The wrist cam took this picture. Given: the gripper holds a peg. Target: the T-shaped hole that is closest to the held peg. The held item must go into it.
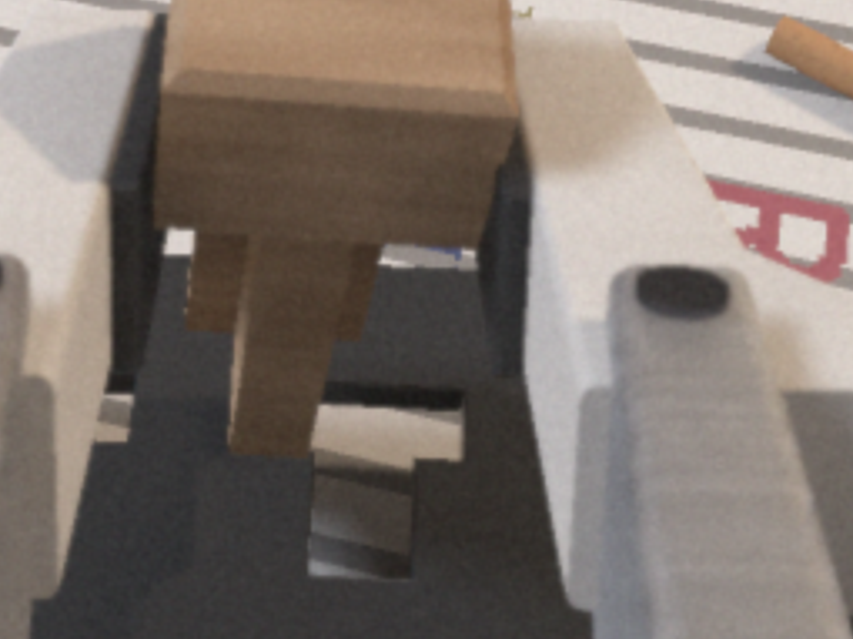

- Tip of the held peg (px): (271, 370)
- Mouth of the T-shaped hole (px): (363, 477)
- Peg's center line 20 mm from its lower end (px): (294, 241)
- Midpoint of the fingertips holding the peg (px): (323, 93)
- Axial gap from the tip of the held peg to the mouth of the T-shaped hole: 9.0 mm
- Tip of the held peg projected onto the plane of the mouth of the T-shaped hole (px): (272, 423)
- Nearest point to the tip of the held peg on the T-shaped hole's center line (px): (366, 426)
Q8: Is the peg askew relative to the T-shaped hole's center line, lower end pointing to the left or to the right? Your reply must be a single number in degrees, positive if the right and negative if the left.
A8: -5
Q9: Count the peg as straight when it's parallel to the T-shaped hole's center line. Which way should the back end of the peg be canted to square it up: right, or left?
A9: It should be canted left.
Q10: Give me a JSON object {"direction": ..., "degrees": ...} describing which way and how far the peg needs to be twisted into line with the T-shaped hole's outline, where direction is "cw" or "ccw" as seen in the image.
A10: {"direction": "cw", "degrees": 2}
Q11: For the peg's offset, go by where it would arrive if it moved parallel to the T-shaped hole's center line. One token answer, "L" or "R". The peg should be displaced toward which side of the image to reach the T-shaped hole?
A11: R
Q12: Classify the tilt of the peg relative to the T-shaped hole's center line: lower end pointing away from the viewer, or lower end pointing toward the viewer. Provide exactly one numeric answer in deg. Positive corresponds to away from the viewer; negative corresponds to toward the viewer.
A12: 1
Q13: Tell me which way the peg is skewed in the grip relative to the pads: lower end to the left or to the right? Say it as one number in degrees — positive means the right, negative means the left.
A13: -5
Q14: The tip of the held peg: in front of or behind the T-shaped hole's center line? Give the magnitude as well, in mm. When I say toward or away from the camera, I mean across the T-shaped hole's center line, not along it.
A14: Behind, 4.6 mm
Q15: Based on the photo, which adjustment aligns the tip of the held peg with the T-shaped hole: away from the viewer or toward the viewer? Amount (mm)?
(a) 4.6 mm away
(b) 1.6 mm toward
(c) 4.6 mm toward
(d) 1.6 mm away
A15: c
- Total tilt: 5 deg
